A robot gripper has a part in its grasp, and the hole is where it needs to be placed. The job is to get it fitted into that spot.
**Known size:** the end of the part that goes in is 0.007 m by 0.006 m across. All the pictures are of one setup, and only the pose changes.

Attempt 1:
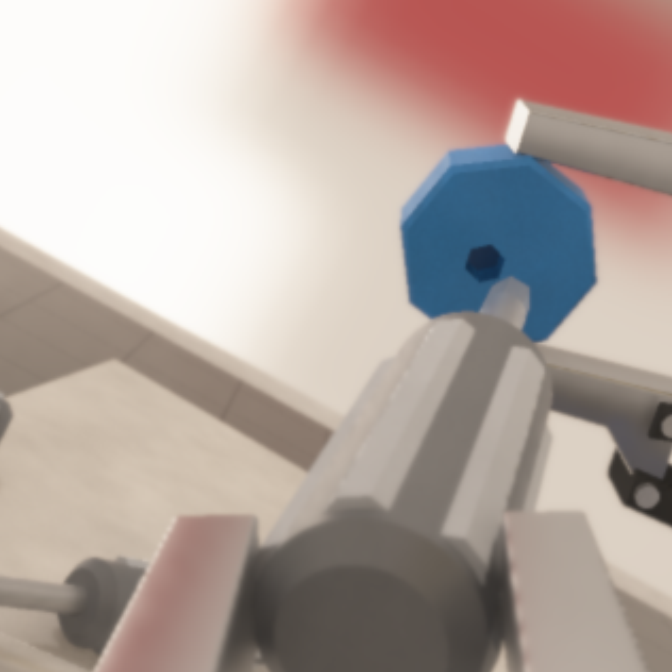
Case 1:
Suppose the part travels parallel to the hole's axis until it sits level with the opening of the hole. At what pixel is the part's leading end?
(503, 261)

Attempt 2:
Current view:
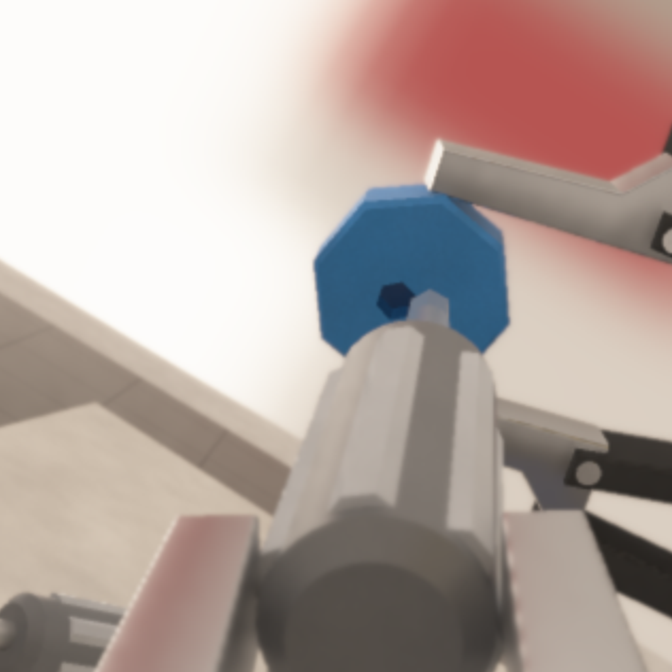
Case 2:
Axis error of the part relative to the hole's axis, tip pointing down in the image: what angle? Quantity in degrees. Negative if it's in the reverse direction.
-1
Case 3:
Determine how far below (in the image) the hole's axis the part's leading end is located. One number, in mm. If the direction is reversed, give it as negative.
-2.8
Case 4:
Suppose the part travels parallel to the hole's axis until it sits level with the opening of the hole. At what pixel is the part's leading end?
(432, 285)

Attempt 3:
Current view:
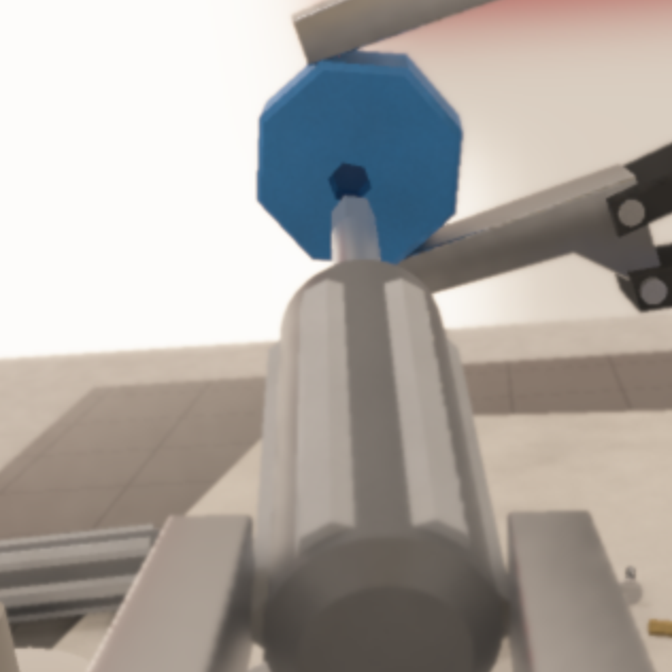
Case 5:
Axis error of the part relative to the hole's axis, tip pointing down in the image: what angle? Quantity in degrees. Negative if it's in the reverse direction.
-5
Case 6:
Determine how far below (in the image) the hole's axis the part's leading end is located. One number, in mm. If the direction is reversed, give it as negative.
2.3
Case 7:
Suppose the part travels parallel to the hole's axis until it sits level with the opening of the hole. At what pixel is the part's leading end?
(354, 196)

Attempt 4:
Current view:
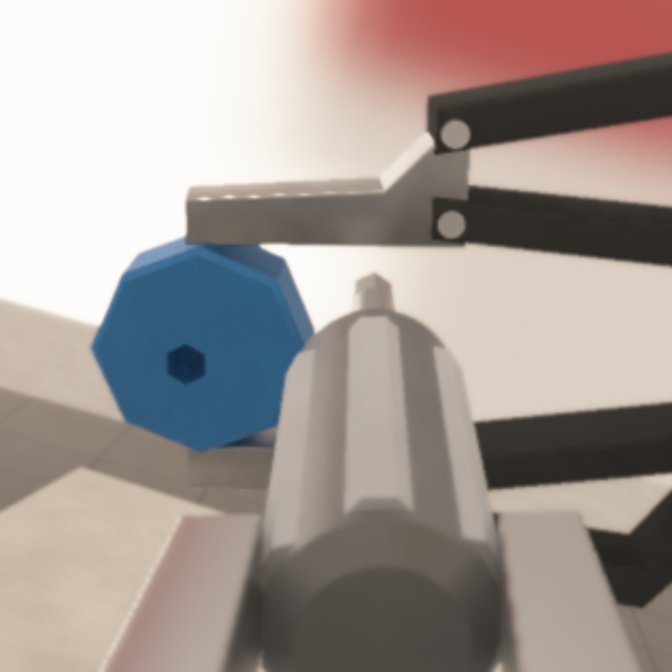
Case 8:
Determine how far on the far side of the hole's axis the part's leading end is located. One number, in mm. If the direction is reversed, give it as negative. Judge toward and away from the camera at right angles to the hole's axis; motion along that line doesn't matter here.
-23.1
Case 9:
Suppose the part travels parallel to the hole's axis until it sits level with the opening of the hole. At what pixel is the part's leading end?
(372, 285)

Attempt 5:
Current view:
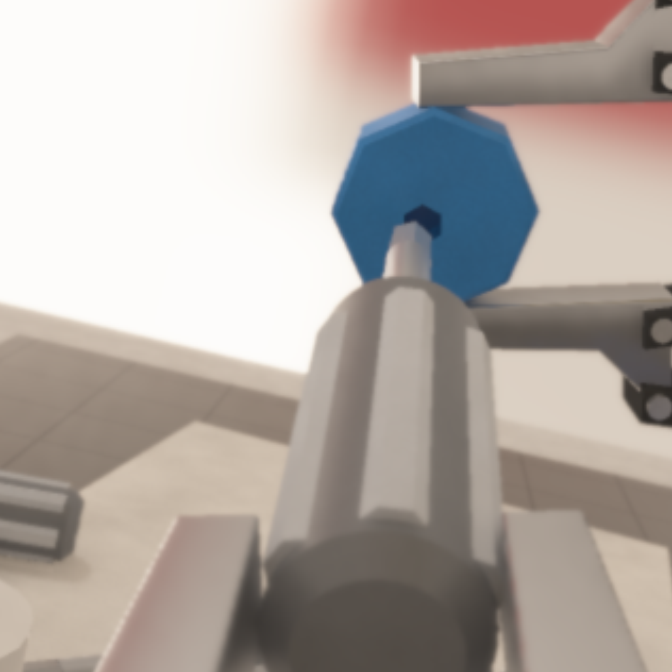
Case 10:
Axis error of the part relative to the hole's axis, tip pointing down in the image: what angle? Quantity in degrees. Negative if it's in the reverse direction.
-5
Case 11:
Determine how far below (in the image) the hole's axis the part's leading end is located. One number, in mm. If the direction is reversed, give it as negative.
-1.9
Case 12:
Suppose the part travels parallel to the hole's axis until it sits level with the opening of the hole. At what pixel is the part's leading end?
(411, 214)

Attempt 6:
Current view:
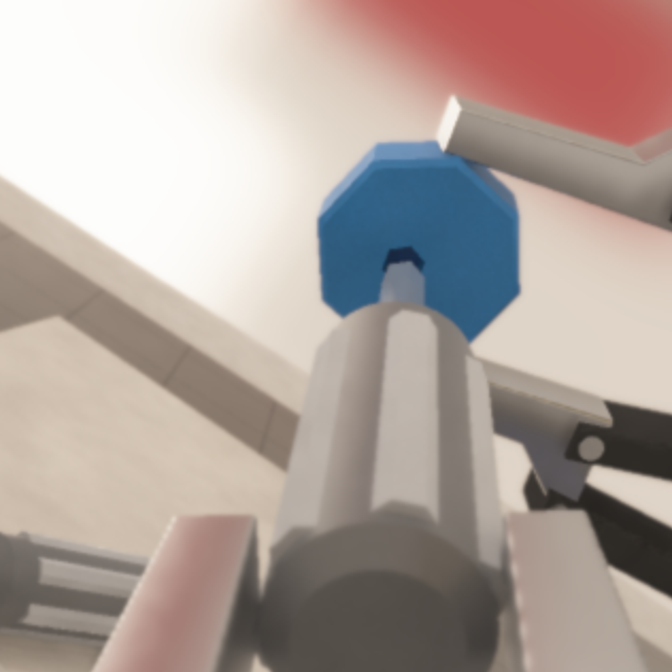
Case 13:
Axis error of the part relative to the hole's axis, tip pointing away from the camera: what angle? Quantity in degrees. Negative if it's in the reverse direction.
0
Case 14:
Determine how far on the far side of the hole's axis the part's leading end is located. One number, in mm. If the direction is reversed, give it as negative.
0.0
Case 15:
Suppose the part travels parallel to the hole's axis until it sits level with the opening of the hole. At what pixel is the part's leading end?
(404, 266)

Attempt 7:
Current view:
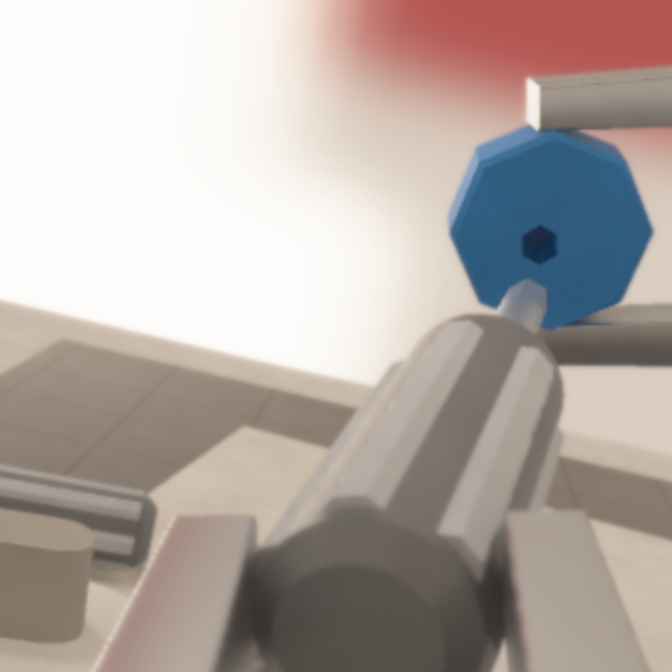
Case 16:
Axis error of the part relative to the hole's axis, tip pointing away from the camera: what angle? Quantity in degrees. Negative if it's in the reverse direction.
4
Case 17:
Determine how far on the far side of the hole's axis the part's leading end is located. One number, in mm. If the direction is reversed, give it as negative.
1.4
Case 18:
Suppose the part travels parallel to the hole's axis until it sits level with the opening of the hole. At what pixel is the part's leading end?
(518, 259)

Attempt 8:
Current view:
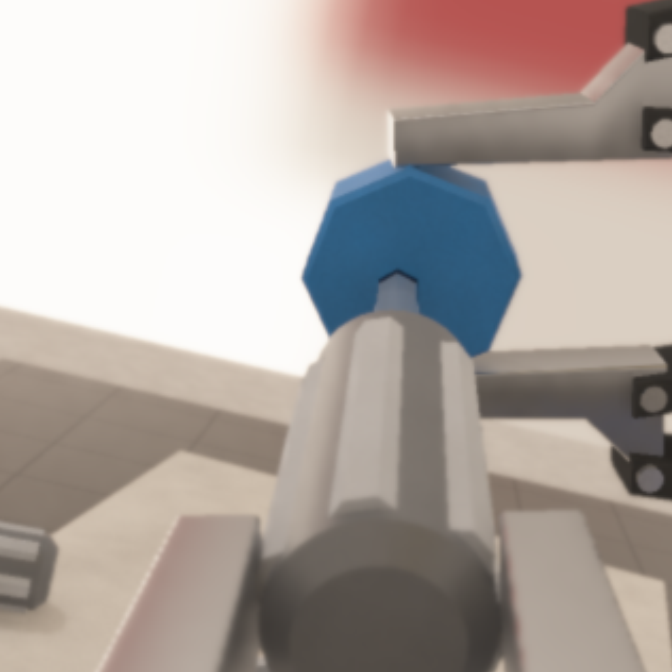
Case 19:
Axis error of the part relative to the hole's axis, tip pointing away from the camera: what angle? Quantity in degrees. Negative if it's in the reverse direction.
0
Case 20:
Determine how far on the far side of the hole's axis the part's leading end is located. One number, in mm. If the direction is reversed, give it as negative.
0.0
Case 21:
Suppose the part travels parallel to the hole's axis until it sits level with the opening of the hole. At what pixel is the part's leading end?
(398, 290)
